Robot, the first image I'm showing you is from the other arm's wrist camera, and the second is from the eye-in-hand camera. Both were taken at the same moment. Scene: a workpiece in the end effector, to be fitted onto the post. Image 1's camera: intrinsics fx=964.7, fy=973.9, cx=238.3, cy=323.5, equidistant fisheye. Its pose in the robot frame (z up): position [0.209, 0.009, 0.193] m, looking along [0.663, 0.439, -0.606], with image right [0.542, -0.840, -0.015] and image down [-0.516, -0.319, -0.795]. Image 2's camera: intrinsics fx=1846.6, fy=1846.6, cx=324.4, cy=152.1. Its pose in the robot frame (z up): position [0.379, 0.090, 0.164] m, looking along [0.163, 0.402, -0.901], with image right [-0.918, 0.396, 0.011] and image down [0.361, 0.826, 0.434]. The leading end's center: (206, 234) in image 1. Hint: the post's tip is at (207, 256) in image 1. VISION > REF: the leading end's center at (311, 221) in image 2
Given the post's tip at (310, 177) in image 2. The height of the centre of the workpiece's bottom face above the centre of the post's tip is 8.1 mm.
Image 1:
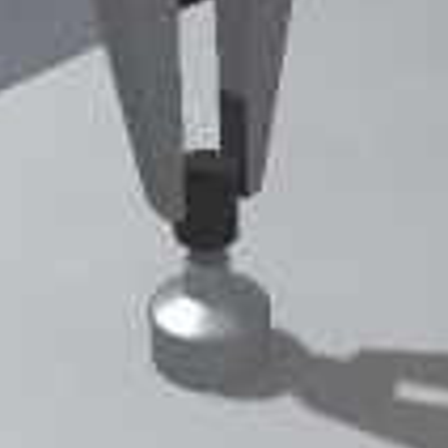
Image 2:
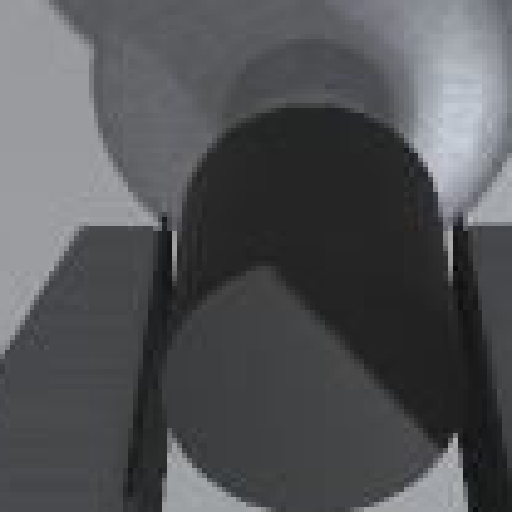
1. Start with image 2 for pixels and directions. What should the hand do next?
It's lined up and straight, so slide it straight on.
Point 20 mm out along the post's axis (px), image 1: (204, 197)
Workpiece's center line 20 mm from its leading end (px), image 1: (204, 173)
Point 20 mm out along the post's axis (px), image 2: (311, 309)
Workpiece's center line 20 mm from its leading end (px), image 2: (314, 368)
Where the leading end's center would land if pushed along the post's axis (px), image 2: (310, 171)
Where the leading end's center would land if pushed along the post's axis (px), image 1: (207, 257)
